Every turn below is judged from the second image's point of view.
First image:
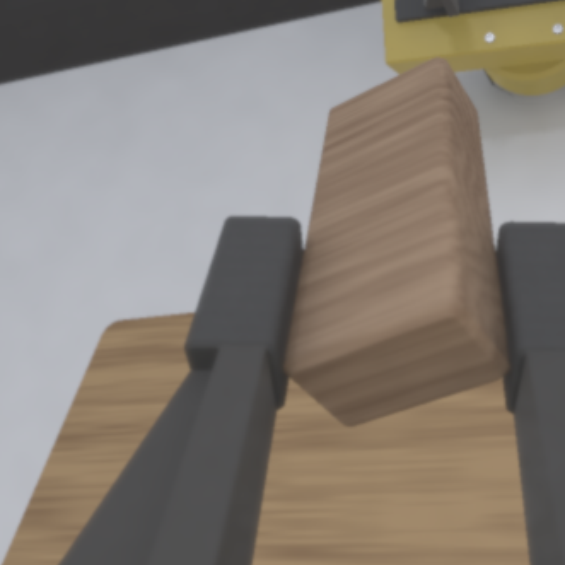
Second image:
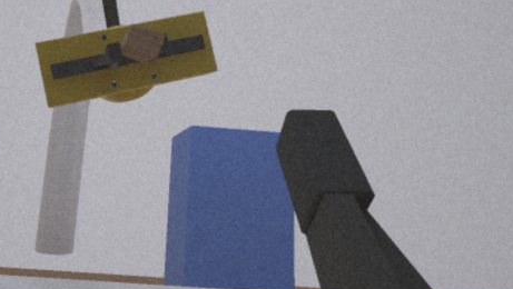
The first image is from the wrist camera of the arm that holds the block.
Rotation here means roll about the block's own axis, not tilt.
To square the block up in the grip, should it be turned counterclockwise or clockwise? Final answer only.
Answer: Counterclockwise
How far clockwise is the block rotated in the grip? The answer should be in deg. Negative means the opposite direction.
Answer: 30.9
